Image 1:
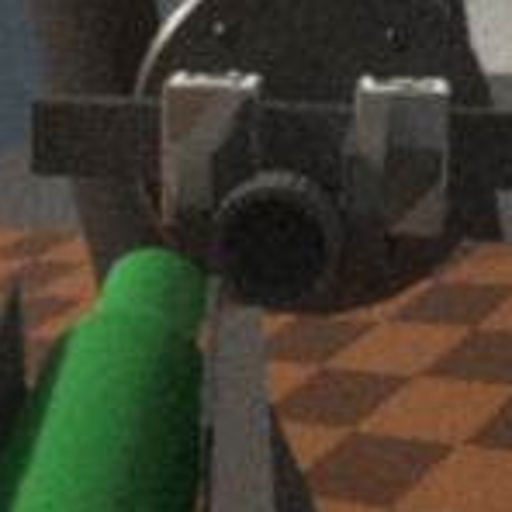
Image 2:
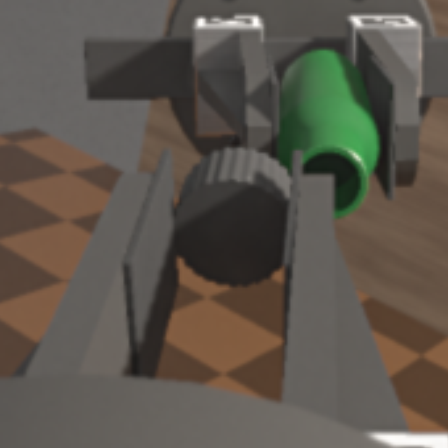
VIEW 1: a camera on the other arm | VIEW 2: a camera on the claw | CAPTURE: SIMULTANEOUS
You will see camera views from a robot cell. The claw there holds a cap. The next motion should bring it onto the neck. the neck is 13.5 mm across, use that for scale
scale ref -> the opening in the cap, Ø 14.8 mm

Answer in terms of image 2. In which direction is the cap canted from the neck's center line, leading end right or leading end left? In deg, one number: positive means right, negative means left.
1
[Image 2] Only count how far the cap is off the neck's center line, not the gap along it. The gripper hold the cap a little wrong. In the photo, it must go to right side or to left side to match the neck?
Right side
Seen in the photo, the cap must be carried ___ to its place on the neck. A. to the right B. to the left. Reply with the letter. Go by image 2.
A
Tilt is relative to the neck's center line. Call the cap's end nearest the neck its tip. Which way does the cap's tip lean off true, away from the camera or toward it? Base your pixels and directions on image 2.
Toward
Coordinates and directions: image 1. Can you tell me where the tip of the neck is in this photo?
[156, 295]
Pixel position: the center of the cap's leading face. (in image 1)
[272, 251]
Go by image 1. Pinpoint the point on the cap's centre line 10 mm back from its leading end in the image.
[278, 235]
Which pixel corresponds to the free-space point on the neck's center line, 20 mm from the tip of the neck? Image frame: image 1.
[174, 235]
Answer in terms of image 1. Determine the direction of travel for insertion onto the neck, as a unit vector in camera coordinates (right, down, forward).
[-0.07, 0.43, -0.90]
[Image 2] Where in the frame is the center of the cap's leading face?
[239, 200]
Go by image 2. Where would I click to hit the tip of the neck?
[328, 183]
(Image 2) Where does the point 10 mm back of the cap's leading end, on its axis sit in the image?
[233, 231]
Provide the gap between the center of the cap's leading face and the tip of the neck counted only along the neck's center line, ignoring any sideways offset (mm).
13.4
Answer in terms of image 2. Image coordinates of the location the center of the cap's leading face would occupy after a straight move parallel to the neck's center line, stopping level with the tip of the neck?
[244, 177]
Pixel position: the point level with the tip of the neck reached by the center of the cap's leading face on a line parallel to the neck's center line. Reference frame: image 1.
[266, 293]
